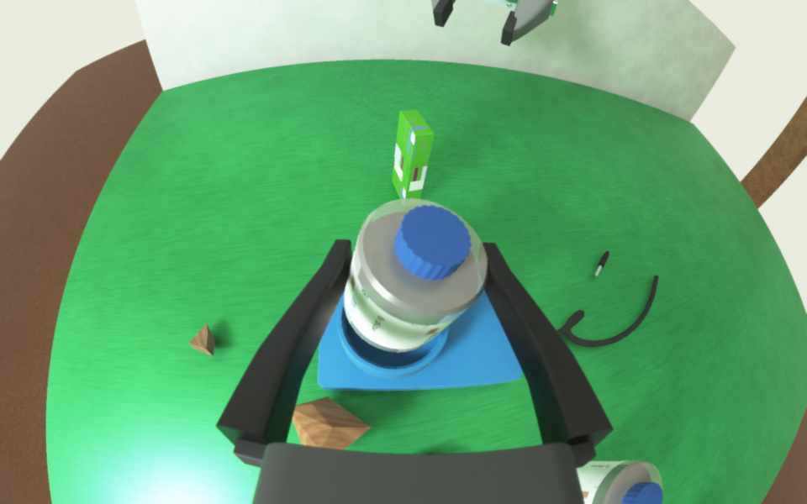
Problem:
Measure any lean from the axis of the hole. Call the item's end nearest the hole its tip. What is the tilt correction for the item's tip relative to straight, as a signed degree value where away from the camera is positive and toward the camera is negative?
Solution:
+2°

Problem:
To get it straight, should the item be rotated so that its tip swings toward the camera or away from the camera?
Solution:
Away from the camera

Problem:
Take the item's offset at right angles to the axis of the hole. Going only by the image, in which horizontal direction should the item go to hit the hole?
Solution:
Rightward

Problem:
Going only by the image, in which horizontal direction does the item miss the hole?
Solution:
Leftward

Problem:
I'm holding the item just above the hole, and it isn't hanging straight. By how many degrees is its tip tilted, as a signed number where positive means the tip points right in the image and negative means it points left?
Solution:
-9°

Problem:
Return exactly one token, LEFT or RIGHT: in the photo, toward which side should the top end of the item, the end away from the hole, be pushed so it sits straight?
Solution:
LEFT

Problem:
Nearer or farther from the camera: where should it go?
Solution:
nearer

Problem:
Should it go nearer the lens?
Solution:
Yes
